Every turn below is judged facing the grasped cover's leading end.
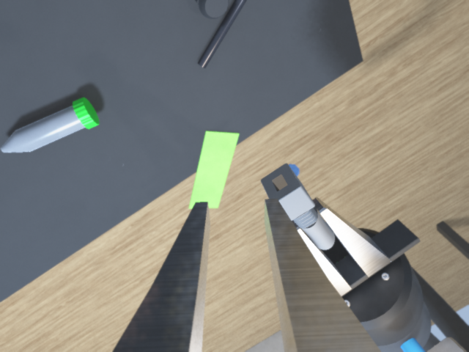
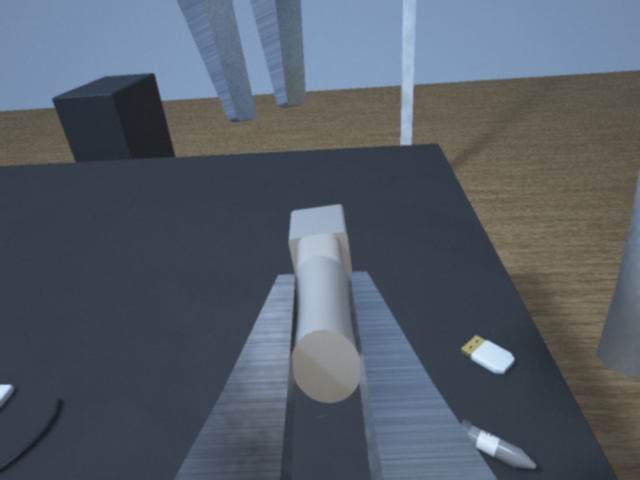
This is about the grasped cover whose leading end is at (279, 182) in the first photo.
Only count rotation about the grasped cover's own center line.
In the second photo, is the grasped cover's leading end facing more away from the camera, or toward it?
Away
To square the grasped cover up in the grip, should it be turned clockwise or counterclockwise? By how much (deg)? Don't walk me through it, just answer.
Counterclockwise, 6°
